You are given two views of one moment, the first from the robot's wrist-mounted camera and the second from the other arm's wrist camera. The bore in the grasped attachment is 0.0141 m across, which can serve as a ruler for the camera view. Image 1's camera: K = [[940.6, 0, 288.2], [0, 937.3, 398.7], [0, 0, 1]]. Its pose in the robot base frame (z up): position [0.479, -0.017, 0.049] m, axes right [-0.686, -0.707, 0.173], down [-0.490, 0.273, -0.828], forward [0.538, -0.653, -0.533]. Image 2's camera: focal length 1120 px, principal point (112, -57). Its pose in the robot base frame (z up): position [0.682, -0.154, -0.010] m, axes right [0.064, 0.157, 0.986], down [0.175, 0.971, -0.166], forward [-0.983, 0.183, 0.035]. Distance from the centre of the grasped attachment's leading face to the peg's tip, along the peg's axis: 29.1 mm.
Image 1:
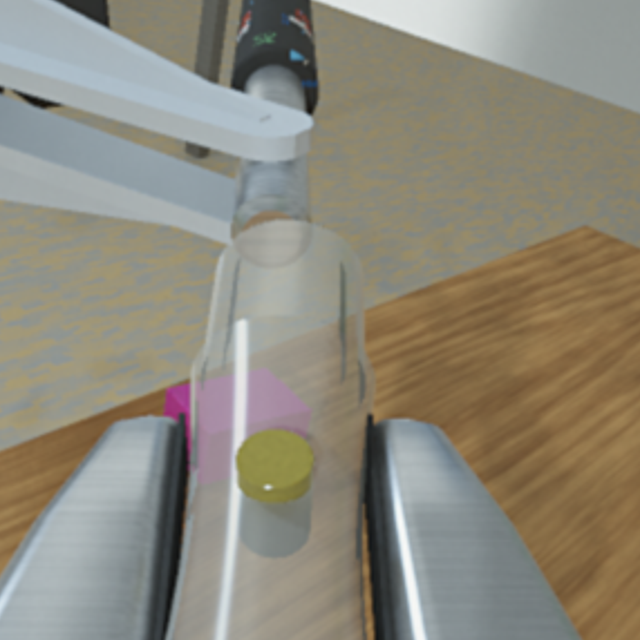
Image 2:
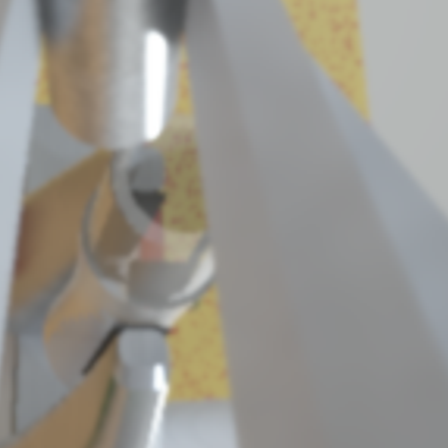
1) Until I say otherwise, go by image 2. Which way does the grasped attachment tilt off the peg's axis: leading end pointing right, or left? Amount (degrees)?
Right, 9 degrees

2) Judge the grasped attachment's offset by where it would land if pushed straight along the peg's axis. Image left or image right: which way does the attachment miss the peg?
Image right

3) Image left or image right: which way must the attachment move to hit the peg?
Image left

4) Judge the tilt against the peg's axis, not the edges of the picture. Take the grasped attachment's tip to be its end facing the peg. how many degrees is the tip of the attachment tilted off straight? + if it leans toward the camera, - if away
-3°

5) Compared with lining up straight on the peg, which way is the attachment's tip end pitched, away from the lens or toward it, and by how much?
Away from the lens, 3°

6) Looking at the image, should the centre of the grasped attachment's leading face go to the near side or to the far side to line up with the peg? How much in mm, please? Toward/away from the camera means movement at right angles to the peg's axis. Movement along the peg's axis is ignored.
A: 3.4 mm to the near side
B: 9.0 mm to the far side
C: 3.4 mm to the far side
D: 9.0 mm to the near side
A

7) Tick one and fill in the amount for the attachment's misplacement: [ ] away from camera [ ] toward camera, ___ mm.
Away from camera, 3.4 mm
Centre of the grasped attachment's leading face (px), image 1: (289, 279)
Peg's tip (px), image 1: (271, 237)
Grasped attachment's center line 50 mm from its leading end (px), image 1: (268, 629)
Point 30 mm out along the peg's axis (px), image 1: (268, 341)
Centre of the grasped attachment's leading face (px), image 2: (182, 178)
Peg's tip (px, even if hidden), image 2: (112, 96)
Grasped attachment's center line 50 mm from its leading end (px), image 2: (118, 306)
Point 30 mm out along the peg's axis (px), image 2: (112, 201)
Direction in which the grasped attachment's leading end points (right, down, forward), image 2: [0.16, -0.57, -0.80]
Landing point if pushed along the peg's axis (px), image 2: (197, 73)
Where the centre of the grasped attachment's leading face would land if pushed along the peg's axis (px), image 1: (288, 185)

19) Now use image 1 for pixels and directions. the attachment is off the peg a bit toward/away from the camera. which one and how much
toward, 8.8 mm

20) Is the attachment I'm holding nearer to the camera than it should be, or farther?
It's nearer than it should be.

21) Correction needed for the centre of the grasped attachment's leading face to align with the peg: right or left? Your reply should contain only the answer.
Left

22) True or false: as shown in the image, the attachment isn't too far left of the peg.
True
